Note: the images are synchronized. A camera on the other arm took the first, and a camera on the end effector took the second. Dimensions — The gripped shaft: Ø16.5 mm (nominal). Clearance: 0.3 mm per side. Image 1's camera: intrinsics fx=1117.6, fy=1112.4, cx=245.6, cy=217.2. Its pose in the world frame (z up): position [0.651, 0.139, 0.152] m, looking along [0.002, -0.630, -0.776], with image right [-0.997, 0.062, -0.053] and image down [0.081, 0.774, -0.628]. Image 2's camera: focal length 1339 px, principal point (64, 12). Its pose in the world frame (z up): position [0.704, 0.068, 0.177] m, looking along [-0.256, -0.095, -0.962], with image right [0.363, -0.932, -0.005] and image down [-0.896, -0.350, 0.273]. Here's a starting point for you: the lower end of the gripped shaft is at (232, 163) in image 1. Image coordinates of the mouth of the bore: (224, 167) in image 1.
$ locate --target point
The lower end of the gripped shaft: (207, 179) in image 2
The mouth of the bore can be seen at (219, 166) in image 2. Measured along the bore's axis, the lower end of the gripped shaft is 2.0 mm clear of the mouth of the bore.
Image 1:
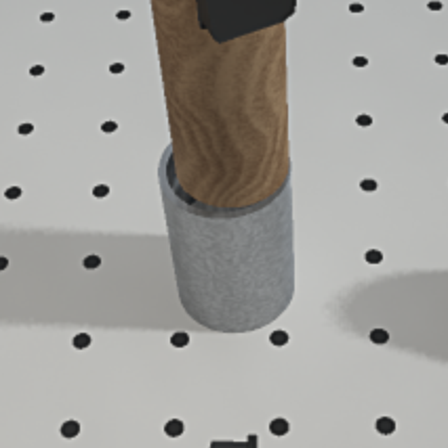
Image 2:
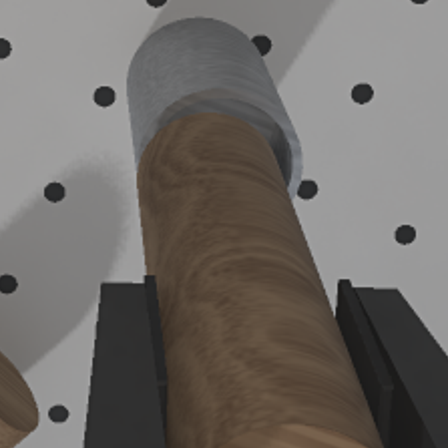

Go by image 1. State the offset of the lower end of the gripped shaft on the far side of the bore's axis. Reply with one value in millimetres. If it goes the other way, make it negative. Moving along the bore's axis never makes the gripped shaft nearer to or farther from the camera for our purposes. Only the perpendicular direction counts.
-1
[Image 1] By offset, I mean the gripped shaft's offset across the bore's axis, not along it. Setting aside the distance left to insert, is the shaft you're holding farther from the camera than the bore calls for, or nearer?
Nearer
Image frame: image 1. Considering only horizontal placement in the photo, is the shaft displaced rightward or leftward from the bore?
It's displaced rightward.
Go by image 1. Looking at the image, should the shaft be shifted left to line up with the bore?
Yes
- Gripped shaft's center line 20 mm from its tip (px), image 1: (223, 62)
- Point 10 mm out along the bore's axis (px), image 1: (219, 120)
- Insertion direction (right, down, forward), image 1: [0.05, 0.63, 0.78]
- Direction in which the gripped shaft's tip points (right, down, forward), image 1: [0.05, 0.63, 0.78]
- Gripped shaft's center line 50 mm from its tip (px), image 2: (265, 424)
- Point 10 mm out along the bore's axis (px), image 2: (229, 201)
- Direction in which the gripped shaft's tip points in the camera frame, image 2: [0.01, -0.28, 0.96]
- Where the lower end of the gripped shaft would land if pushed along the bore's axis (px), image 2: (205, 172)
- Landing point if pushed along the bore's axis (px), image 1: (233, 172)
